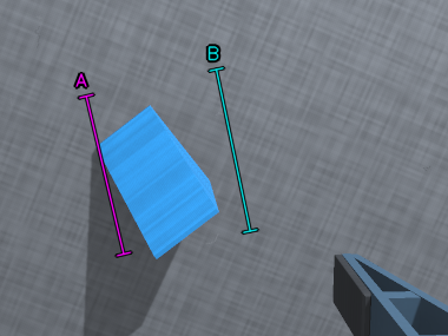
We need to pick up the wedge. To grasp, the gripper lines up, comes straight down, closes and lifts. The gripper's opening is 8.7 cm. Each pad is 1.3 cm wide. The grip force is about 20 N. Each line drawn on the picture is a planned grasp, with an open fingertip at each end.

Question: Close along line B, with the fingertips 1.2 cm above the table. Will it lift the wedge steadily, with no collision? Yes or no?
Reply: No
